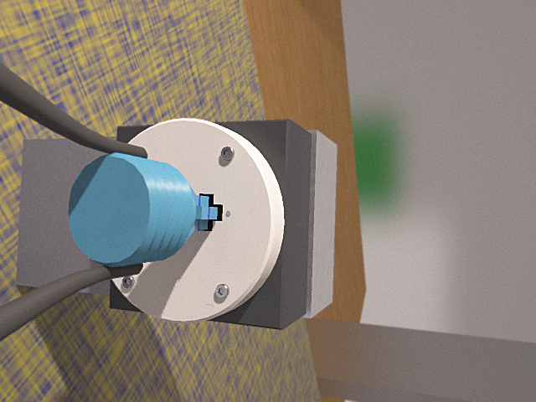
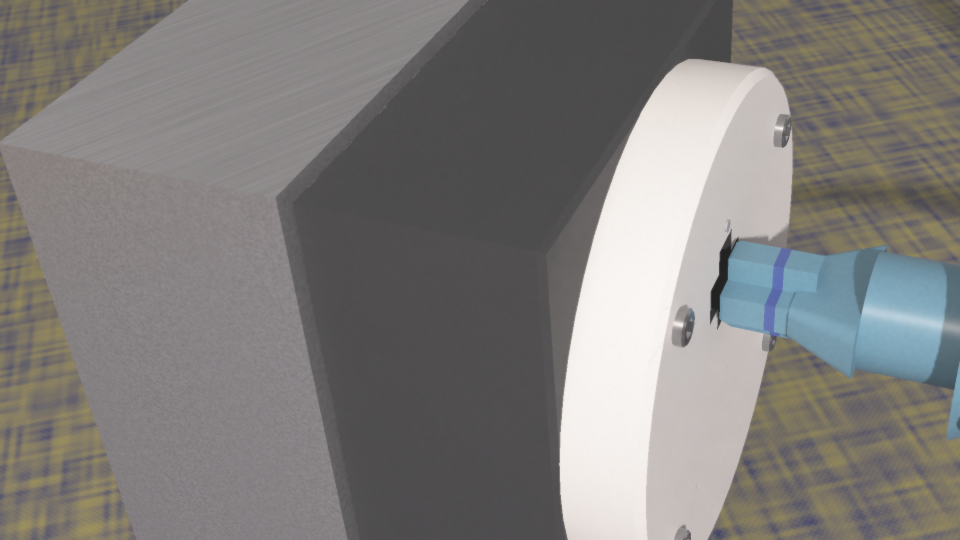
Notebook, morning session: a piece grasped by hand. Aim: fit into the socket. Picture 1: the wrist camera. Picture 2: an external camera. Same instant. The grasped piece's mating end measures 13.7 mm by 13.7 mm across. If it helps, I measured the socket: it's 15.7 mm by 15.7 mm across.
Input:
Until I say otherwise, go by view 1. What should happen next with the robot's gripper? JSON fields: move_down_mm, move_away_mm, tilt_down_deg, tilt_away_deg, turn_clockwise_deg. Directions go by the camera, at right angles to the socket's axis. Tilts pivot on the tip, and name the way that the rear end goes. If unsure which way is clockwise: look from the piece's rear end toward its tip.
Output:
{"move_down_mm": -0.2, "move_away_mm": -0.6, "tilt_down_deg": 0, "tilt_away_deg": 0, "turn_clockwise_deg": 0}
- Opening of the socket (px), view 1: [205, 212]
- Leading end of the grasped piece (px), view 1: [203, 212]
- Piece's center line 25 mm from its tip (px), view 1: [170, 211]
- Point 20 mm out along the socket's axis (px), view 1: [180, 211]
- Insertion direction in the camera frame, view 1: [0.35, 0.04, 0.94]
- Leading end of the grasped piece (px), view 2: [731, 283]
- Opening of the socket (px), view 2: [724, 279]
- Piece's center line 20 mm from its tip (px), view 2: [857, 307]
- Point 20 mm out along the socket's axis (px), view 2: [850, 304]
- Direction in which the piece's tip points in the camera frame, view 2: [-0.91, -0.19, 0.38]
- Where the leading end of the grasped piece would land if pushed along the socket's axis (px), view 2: [724, 281]
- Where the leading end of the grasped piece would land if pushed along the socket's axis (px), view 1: [204, 212]

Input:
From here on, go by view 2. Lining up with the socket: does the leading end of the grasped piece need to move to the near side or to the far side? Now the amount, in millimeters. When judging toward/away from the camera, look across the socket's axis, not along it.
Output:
Near side, 1 mm

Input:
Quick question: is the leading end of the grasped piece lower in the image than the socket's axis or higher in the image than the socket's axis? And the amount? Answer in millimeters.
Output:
0 mm
